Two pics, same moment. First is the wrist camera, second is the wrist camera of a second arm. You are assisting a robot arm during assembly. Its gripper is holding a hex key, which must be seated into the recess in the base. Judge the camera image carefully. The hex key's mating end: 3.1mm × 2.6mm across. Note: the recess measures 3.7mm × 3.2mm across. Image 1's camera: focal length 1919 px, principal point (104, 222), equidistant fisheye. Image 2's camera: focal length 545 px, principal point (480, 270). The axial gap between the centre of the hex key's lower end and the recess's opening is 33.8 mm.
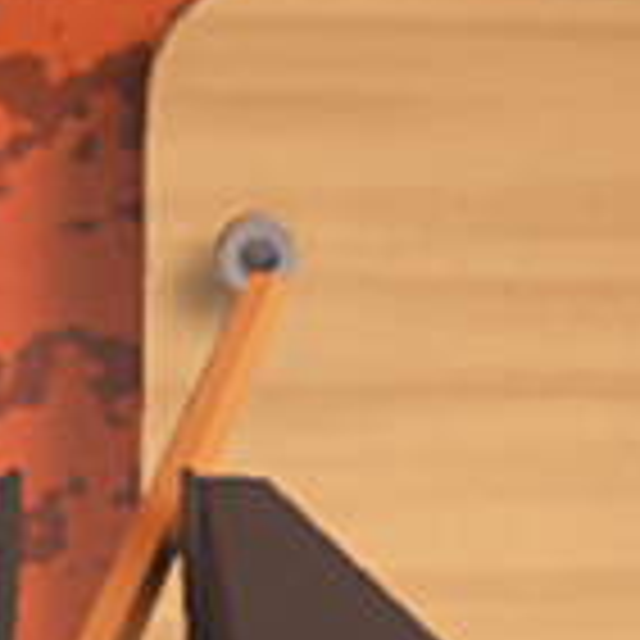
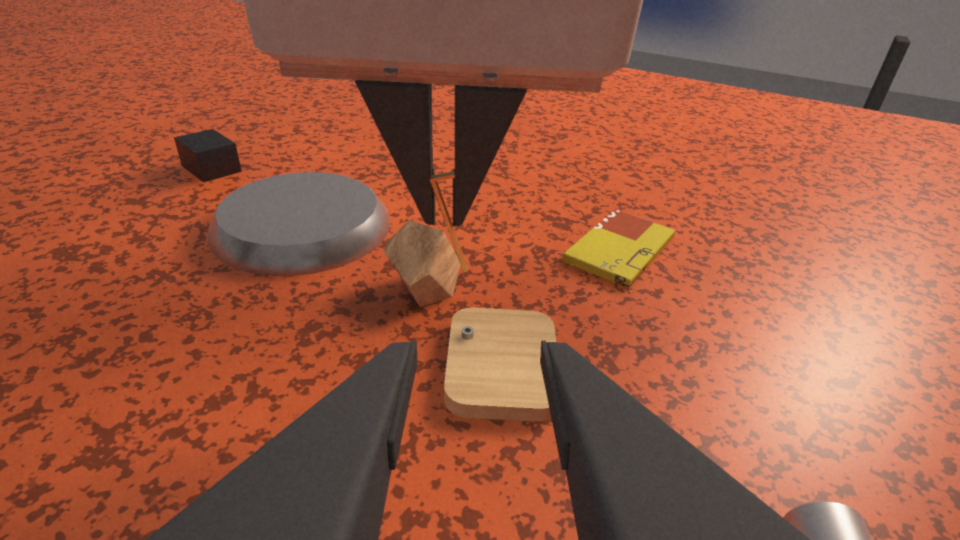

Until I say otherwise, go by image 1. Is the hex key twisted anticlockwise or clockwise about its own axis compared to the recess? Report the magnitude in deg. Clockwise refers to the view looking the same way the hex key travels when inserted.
Hard to tell from this view: probably between 14° clockwise and 16° anticlockwise. I'd look again from closer, or from another side.
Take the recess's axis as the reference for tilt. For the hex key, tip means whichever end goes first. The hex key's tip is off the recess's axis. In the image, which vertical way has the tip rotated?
Up
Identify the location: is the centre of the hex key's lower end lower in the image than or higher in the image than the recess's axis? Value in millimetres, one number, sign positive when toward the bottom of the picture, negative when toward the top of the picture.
-5.3
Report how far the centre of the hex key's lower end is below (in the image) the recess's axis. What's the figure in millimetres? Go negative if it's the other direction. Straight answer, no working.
-5.3
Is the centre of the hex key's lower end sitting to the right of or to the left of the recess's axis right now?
Left
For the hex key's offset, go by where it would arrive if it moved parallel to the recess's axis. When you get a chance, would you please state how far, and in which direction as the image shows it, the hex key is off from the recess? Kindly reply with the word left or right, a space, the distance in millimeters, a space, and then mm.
left 2.3 mm
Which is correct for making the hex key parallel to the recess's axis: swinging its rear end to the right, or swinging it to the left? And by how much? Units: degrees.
15° right
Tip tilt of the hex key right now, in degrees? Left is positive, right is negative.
-15°
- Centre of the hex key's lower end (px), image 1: (265, 289)
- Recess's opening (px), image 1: (258, 258)
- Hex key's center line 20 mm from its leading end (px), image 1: (197, 443)
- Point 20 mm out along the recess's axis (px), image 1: (280, 317)
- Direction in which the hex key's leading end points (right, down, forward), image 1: [0.26, -0.39, 0.88]
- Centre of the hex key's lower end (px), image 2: (465, 270)
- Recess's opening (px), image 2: (467, 330)
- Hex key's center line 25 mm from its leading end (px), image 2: (452, 233)
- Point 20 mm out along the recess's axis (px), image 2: (469, 299)
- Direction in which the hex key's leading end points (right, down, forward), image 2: [0.22, 0.67, 0.71]
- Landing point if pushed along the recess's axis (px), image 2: (463, 323)
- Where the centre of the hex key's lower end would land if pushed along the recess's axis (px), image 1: (231, 194)
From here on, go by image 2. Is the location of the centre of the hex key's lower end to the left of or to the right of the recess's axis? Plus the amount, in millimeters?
2.2 mm left
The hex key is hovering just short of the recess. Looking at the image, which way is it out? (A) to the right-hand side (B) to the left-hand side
B
